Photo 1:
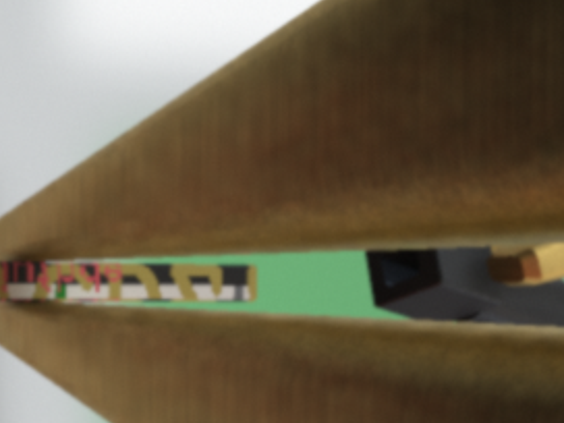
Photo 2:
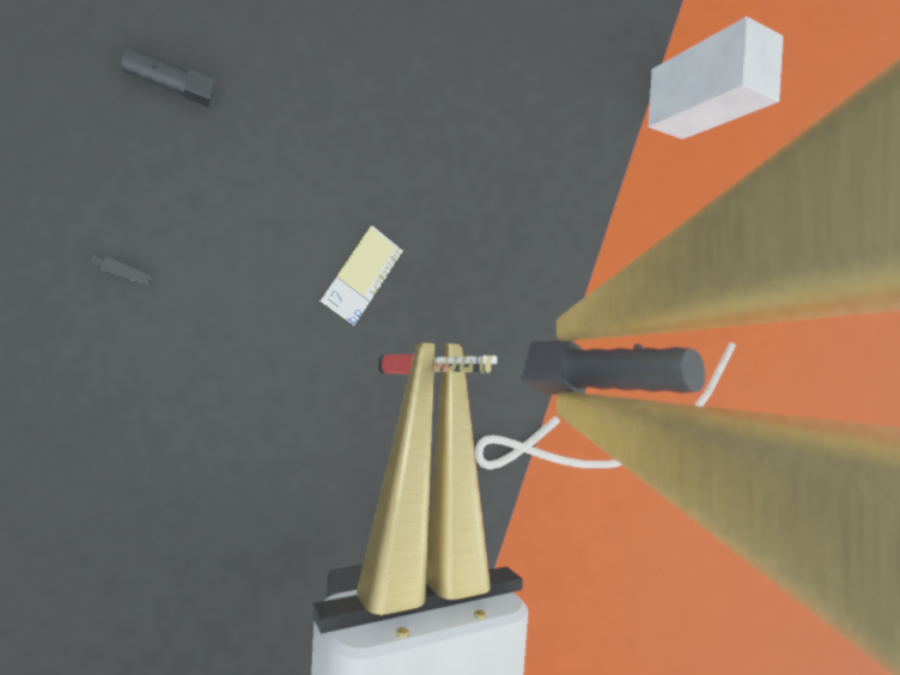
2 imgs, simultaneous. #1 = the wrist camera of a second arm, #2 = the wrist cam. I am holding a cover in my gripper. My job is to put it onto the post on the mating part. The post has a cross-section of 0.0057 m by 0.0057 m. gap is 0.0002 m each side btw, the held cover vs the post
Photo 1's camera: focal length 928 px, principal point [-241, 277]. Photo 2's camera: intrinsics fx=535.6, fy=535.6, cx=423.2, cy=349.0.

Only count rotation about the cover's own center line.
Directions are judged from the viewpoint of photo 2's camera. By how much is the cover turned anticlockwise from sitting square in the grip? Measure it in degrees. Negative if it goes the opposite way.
-22.0
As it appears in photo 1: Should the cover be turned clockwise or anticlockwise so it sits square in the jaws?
clockwise
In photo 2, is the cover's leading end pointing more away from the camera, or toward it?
away
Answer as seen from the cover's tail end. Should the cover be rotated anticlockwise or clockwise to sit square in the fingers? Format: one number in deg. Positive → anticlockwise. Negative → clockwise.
22.0
